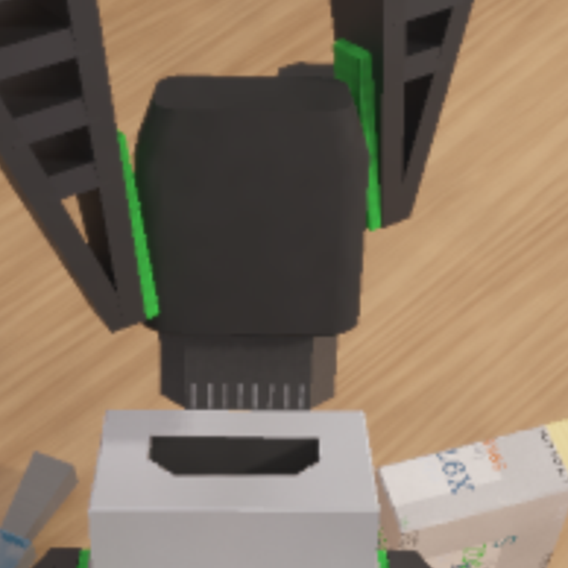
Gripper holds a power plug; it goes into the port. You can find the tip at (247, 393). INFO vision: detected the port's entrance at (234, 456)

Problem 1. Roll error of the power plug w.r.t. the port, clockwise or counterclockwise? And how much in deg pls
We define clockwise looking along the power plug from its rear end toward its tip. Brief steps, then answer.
Across its tip, its midline runs from (160, 393) to (334, 394)
Matched to the port, that would run from (160, 393) to (334, 394)
So it's rolled about 0°
So: 0°
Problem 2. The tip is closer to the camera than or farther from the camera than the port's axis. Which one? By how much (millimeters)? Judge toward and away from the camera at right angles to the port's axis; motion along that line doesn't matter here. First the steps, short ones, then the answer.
Tip at (247, 393), port at (234, 456)
Gap along the axis ≈ 11.0 mm
Pushed straight in, it lands at (246, 465)
Its miss has a component of 9.1 px closer to the camera
Scale that way ≈ 4.51 px/mm
Offset = 9.1 / 4.51 = 2.0 mm
So: Closer, 2.0 mm
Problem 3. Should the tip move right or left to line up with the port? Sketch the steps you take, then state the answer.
Tip at (247, 393), port at (234, 456)
Gap along the axis ≈ 11.0 mm
Pushed straight in, it lands at (246, 465)
Its miss has a component of 11.8 px right
Scale that way ≈ 7.68 px/mm
Offset = 11.8 / 7.68 = 1.5 mm
So: Left
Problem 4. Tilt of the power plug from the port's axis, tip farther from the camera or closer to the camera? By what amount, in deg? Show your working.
Tip at (247, 393)
30 mm back along its center line: (251, 169)
If it were straight, that would be at (250, 169)
The difference has a component of 0.0 px farther from the camera
At about 3.4 px/mm, that's 0.0 / 3.4 = 0.0 mm
Its rear end leans asin(0.0 / 30) = 0° that way
So: 0°
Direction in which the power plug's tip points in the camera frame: [-0.01, 0.86, 0.51]
